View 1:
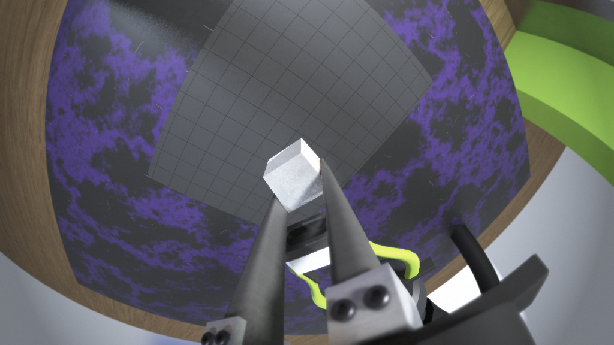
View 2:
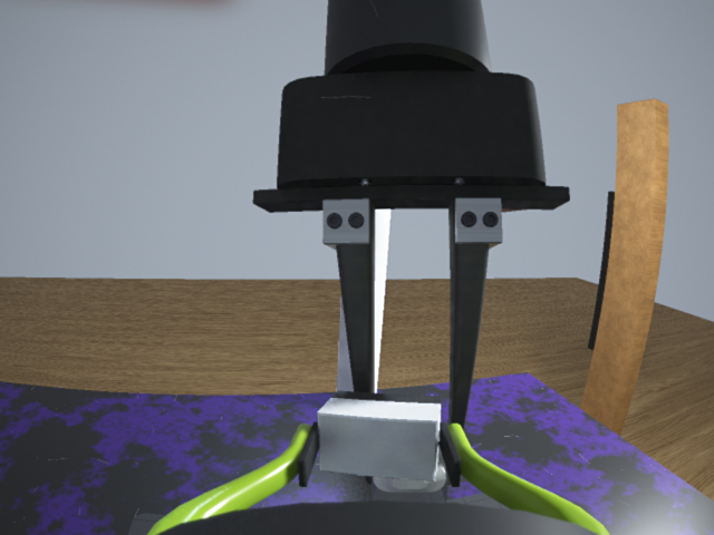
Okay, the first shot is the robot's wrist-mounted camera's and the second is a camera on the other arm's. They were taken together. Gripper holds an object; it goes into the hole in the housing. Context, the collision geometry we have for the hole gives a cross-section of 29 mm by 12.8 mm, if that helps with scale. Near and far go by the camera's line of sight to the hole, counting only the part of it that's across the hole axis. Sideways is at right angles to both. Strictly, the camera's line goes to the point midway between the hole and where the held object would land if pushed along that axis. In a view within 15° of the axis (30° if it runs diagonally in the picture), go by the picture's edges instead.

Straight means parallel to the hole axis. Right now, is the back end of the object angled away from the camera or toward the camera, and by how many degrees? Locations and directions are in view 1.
Away from the camera, 6 degrees

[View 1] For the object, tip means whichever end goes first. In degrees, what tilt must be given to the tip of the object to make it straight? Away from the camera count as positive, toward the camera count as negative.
+6°
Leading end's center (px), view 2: (409, 483)
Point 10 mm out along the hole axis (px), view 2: (392, 411)
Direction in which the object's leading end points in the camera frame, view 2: [-0.10, -0.05, -0.99]
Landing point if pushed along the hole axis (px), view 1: (315, 197)

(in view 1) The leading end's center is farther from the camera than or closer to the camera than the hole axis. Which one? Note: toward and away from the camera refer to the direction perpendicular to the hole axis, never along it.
Farther

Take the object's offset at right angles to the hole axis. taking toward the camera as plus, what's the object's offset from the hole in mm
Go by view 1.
-23 mm
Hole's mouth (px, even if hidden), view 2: (388, 420)
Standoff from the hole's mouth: 1 mm
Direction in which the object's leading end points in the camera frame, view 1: [0.57, 0.73, 0.38]
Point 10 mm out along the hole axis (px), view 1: (297, 219)
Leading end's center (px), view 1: (314, 196)
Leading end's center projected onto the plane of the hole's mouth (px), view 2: (409, 484)
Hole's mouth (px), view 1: (306, 230)

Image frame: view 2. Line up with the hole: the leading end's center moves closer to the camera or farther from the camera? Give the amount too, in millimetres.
24 mm closer

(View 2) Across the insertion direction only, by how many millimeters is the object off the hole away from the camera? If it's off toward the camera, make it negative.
+24 mm
